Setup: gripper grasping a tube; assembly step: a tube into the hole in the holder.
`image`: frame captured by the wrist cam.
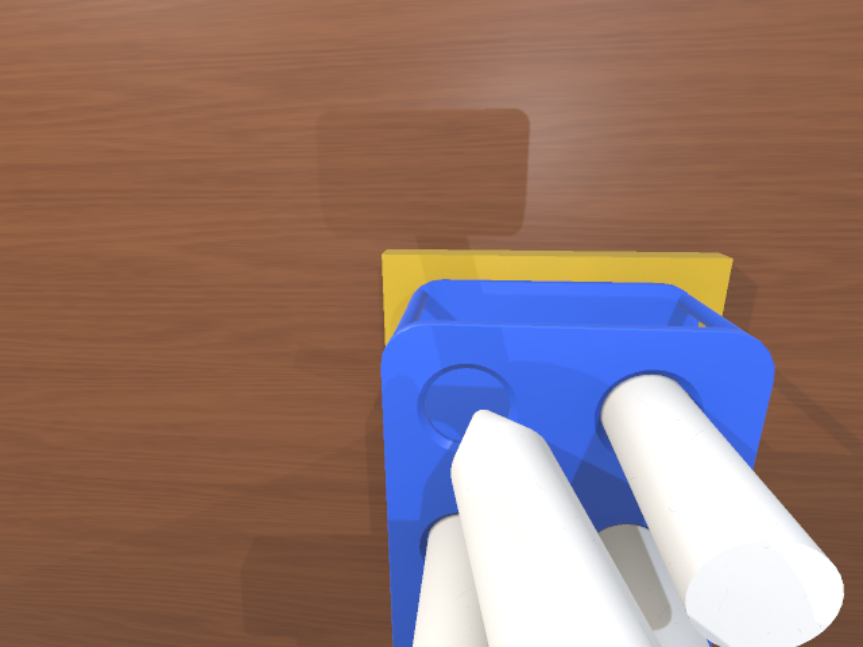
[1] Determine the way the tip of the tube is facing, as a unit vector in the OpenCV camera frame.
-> [-0.11, -0.35, 0.93]

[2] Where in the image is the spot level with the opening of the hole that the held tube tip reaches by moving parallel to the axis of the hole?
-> [482, 407]

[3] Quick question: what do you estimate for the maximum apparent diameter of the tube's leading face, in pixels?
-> 22 px

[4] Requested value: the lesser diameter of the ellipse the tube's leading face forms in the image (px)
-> 18 px

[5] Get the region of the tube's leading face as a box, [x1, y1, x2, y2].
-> [472, 409, 493, 428]

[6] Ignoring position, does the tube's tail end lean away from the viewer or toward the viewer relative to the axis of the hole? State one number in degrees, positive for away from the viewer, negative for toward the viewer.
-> 2

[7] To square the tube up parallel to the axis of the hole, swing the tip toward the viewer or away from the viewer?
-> away

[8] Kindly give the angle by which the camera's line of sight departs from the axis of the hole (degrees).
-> 29 degrees

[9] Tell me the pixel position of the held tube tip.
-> [482, 419]

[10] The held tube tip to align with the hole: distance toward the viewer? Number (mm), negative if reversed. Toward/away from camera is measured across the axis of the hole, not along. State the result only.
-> -1.1

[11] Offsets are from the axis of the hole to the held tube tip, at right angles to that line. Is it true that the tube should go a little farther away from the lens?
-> Yes

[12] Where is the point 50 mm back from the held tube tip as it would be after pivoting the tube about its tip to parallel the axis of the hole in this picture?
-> [482, 568]

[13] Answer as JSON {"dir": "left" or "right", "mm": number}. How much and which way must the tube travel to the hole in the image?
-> {"dir": "left", "mm": 4.3}

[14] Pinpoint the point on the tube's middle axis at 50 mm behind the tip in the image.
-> [543, 577]

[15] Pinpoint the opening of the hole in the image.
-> [467, 410]

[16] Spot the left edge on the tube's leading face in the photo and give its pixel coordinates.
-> [472, 419]

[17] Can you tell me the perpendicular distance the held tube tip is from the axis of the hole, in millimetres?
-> 4.5 mm

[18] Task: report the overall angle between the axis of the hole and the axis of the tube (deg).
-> 12 degrees
